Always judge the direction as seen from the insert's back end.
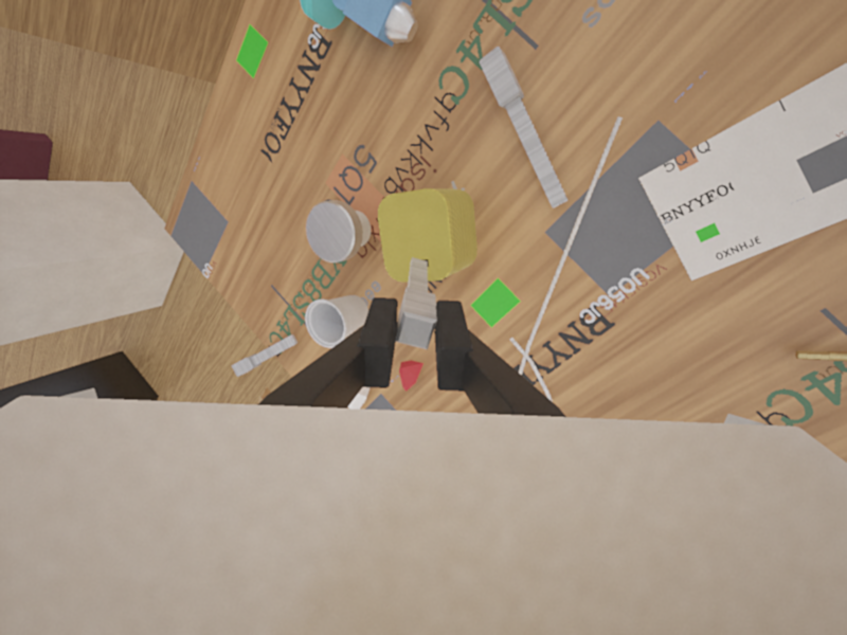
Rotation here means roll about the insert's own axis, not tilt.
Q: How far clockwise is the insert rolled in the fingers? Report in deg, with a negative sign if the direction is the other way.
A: 13
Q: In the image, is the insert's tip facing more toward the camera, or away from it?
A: Away
